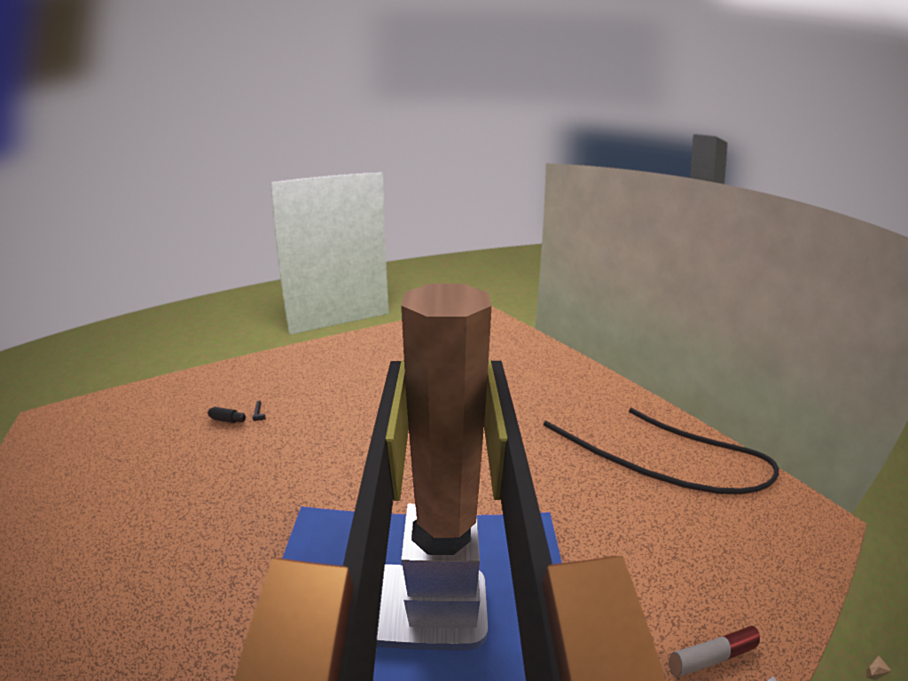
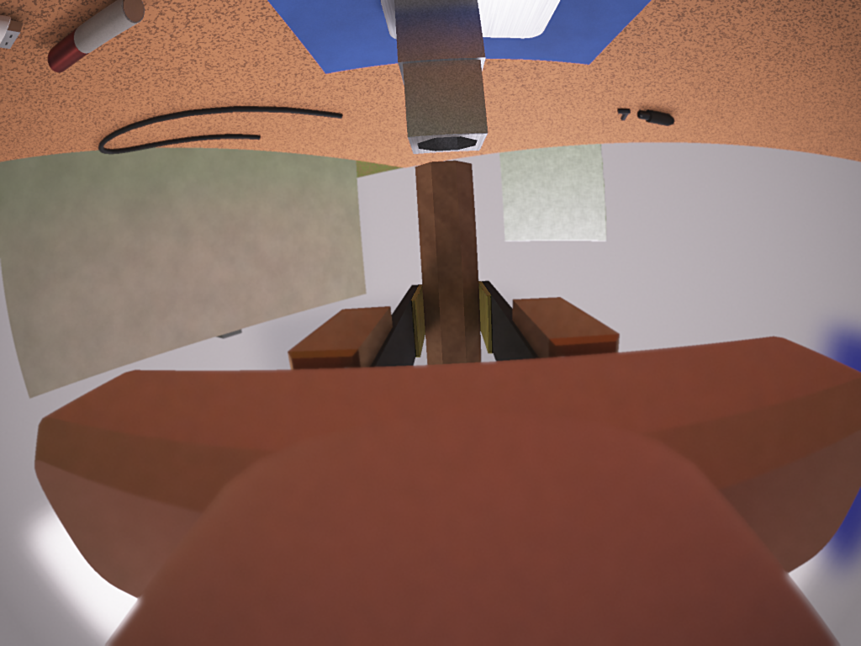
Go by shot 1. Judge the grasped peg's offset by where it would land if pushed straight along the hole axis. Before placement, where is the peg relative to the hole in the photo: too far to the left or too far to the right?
It's too far to the right.
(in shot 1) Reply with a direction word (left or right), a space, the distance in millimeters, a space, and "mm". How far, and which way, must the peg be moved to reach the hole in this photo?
left 2.6 mm
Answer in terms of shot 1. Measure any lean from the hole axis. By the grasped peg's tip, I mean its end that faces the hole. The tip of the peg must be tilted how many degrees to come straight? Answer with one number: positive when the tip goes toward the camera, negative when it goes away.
+2.7°
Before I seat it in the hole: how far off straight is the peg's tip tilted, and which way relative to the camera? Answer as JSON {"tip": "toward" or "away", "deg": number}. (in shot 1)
{"tip": "away", "deg": 2.7}
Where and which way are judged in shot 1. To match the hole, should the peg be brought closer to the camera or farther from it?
Closer
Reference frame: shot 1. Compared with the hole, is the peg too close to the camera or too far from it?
Too far
